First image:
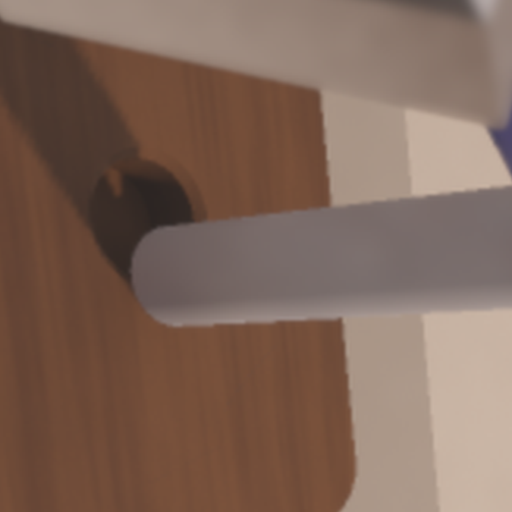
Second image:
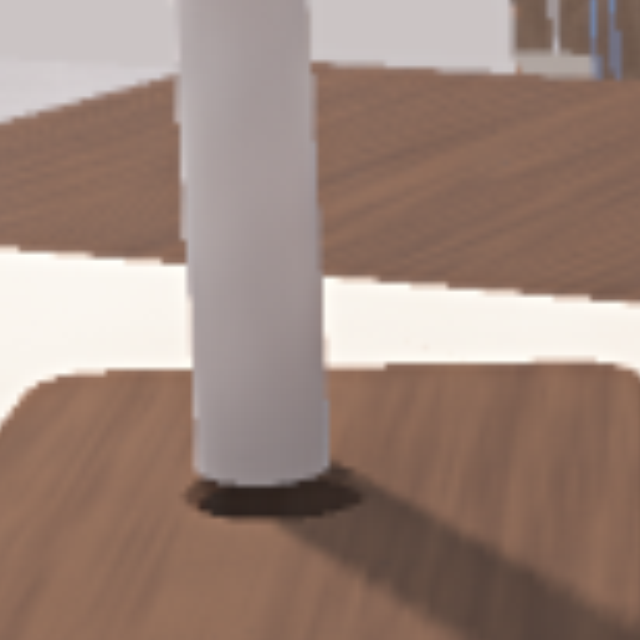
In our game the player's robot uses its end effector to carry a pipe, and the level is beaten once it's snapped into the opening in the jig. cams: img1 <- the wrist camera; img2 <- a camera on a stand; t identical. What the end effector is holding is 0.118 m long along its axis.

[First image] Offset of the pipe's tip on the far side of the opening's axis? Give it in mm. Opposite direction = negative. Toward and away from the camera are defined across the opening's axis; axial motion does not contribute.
2.3
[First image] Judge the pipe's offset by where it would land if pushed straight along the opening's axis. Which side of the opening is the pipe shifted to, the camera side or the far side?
The far side, 2.3 mm.
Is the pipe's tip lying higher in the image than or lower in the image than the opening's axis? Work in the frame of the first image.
lower
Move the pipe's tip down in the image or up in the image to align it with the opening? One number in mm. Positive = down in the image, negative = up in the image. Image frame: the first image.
-8.5
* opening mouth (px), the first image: (150, 218)
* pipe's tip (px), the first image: (174, 276)
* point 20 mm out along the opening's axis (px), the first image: (243, 208)
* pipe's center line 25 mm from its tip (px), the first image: (289, 266)
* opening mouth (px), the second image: (279, 490)
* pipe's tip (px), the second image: (263, 464)
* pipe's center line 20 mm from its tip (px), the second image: (254, 284)
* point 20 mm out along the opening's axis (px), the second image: (267, 304)
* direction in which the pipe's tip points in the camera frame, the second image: [0.05, 0.99, 0.11]
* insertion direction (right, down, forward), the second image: [0.07, 0.99, 0.09]
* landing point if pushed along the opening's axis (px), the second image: (263, 467)
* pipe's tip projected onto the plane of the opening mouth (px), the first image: (173, 276)
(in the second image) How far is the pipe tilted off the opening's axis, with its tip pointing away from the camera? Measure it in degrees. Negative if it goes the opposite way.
1
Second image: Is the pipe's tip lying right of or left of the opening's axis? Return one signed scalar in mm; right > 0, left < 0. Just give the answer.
-1.5
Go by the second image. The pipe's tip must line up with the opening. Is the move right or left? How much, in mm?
1.5 mm right
